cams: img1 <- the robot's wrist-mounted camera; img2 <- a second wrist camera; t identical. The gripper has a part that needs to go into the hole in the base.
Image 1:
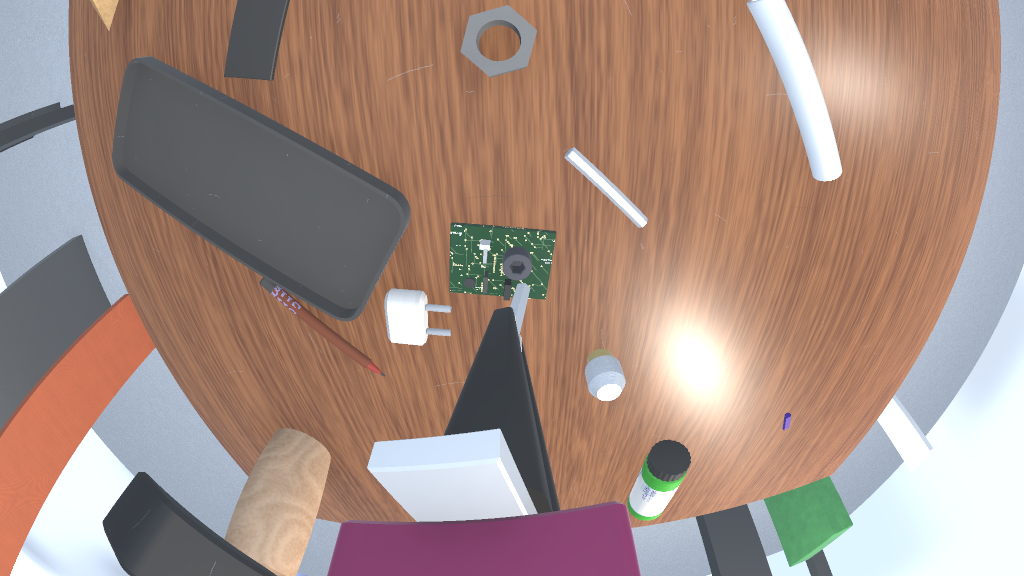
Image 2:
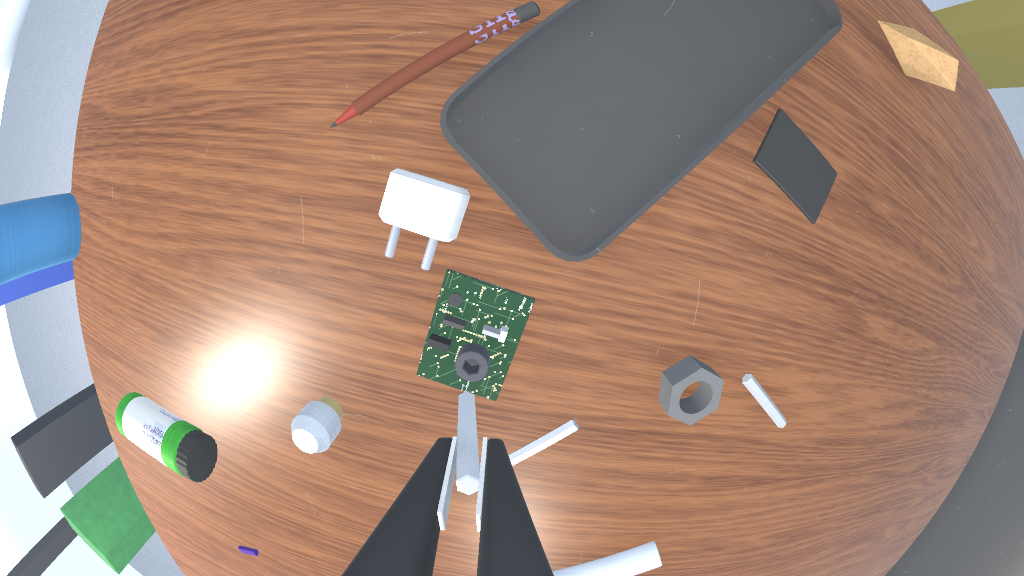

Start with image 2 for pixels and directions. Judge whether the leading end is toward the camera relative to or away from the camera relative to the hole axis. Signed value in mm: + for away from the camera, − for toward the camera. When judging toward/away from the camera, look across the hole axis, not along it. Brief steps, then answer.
Image 2: leading end at [466, 398], hole at [471, 367]
Image 1: leading end at [522, 289], hole at [517, 267]
Let g be the gap along the axis, d the offset away from image 2's camera, and s the offset to the right in image 2
s ≈ 1.5 mm
In image 2 it looks 13.9 mm out along the axis: 0.46 g + 0.89 d - 0.01 s = 13.9
In image 1 it looks 2.5 mm across the axis (right is positive): 1.0 d + 0.06 s = 2.5
Solving: g = 25.6 mm, d = 2.4 mm
Final answer: 2.4

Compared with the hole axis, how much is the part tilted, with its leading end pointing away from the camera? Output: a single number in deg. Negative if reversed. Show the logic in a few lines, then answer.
Leading end at [466, 398]
50 mm back along its center line: [468, 463]
If it were straight, that would be at [447, 477]
The difference has a component of 16.3 px toward the camera
At about 2.24 px/mm, that's 16.3 / 2.24 = 7.3 mm
Its rear end leans asin(7.3 / 50) = 8° that way, so its leading end points away from the camera
Final answer: 8

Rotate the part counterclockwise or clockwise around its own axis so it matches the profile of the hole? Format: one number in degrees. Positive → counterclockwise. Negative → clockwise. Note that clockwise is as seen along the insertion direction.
-19

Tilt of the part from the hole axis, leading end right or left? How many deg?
Left, 6°
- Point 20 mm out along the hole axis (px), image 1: [517, 285]
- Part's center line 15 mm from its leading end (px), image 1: [519, 302]
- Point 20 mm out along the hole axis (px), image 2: [466, 386]
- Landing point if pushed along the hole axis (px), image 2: [473, 372]
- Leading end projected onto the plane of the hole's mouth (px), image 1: [521, 265]
